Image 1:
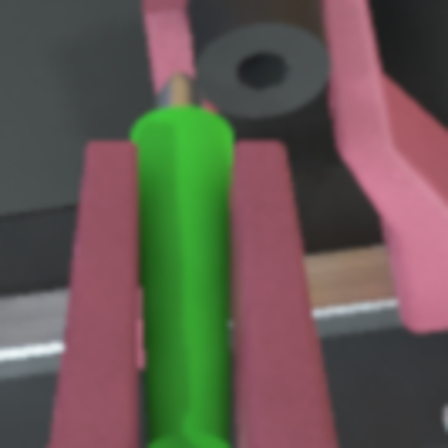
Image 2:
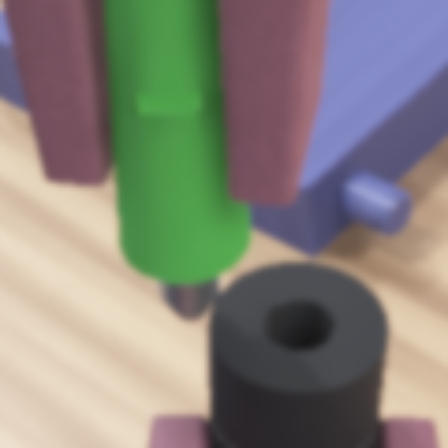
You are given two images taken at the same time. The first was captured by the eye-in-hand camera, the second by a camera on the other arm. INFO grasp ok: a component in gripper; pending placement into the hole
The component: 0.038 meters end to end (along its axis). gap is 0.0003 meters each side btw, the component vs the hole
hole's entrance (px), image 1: (262, 71)
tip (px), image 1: (179, 79)
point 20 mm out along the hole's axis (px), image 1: (286, 245)
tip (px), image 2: (190, 311)
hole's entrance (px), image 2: (298, 324)
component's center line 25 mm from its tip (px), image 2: (167, 22)
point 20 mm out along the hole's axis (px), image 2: (310, 100)
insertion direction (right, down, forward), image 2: [-0.01, 0.69, 0.73]
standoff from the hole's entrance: 0.2 mm
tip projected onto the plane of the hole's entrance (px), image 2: (190, 313)
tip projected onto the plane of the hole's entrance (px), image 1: (179, 77)
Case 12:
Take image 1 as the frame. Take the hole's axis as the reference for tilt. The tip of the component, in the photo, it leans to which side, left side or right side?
right
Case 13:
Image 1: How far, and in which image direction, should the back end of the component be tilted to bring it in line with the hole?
2.8° to the right
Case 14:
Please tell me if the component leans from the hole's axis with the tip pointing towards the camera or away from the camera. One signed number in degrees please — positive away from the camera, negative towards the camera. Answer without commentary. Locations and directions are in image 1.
-0.3
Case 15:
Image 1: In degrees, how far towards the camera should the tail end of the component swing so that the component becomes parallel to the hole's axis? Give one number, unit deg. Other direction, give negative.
0.3
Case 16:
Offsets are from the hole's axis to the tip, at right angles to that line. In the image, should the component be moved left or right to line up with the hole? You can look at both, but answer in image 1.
Right
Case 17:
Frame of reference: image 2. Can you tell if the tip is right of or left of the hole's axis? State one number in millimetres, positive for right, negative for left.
-7.6
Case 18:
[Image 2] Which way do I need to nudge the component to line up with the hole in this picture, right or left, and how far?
Right, 7.6 mm
